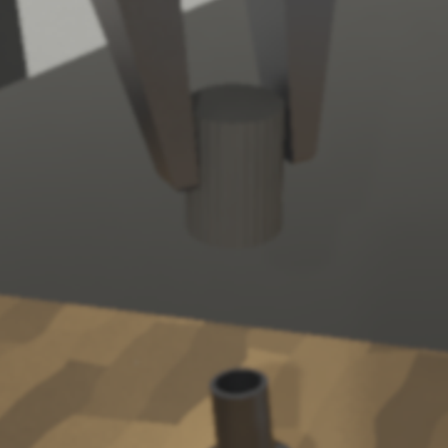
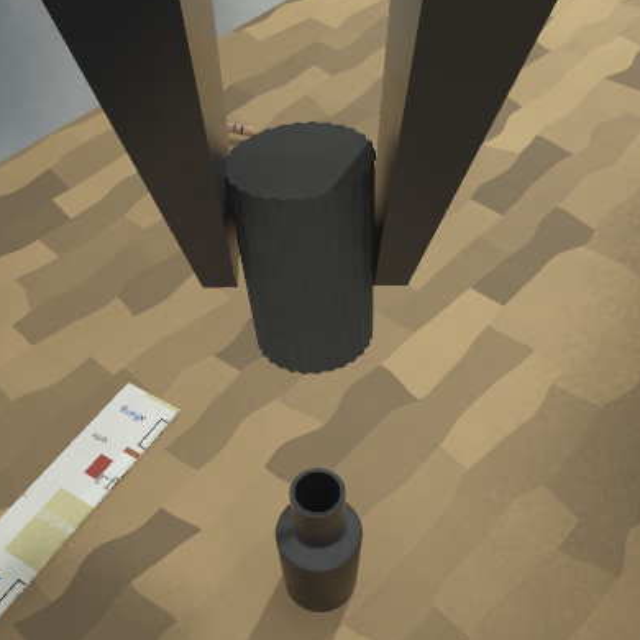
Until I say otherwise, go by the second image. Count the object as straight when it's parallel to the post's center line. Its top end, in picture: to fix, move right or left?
right

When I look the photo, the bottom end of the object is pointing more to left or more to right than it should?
right

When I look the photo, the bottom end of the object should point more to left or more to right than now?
left

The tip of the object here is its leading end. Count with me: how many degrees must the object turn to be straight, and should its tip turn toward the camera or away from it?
7 degrees, away from the camera.

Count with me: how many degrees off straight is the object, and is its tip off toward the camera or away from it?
7 degrees, toward the camera.

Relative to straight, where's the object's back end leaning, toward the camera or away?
It's leaning away from the camera.

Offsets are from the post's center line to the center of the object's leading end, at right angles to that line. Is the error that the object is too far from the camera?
Yes
